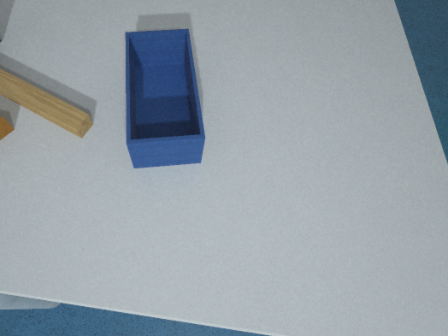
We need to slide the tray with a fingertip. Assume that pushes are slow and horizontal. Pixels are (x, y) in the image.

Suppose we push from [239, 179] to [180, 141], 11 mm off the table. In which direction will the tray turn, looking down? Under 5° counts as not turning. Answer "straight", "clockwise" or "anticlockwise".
clockwise
